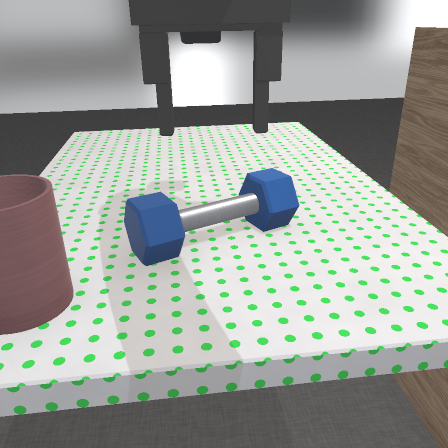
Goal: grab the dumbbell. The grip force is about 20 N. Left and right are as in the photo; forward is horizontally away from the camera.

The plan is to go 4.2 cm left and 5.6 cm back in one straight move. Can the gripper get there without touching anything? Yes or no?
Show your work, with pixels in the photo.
Path of the gripper's tip: (213, 132) to (165, 148)
Height above the table: 11.6 cm to 11.6 cm
Nothing is in the way.
Answer: Yes
